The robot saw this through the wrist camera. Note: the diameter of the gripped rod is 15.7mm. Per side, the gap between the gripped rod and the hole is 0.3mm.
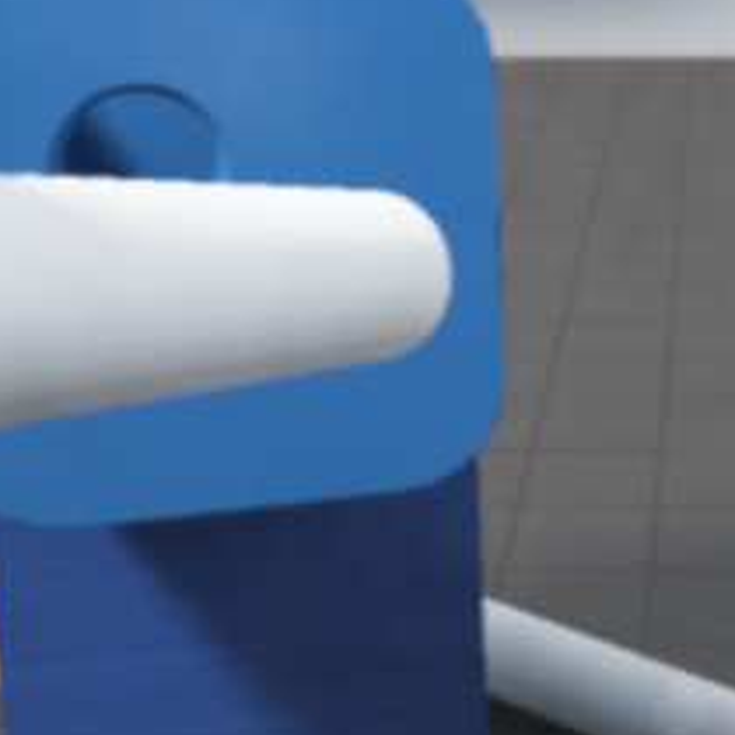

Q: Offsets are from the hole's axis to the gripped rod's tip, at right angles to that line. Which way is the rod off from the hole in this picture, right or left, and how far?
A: Right, 21.0 mm
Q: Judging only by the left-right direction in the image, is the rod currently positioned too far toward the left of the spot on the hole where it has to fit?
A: No
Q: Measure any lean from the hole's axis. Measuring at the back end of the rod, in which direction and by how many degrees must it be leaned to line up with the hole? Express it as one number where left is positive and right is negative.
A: -28°
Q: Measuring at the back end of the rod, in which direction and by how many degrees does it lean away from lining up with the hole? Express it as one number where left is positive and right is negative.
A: +28°
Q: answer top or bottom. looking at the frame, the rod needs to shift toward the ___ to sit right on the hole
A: top
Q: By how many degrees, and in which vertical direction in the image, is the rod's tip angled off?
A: 16° down
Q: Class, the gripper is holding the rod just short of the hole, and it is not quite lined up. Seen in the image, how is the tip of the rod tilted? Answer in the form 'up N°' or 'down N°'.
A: down 16°
